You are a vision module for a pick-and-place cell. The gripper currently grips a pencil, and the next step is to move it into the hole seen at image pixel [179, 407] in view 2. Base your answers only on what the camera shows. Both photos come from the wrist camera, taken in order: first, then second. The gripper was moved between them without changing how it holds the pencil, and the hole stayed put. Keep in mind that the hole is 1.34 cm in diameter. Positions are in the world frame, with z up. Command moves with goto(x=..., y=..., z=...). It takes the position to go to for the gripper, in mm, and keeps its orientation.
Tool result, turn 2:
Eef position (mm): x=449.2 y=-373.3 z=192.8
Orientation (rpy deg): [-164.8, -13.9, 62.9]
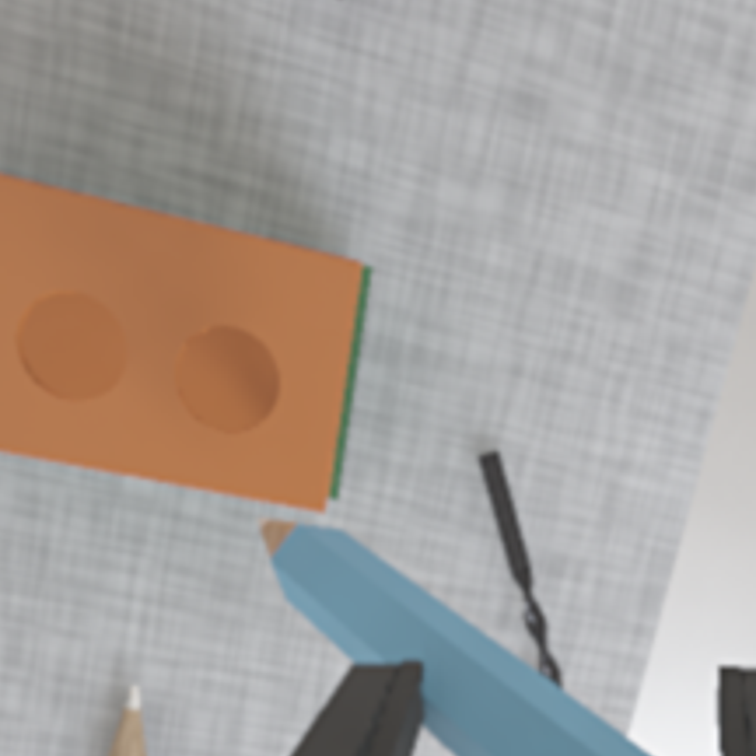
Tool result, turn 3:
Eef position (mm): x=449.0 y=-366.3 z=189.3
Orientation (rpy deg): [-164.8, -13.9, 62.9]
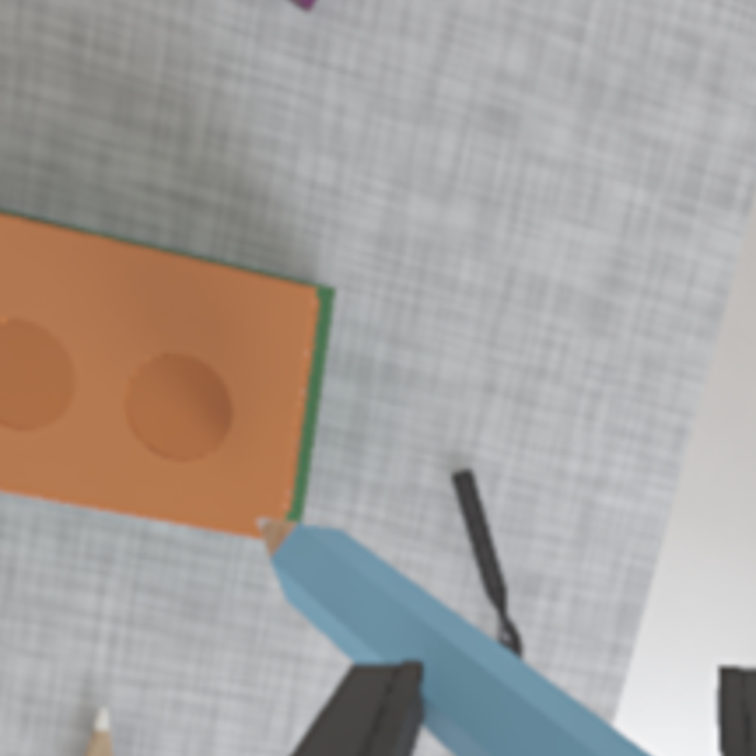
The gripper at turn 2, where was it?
x=449.2 y=-373.3 z=192.8
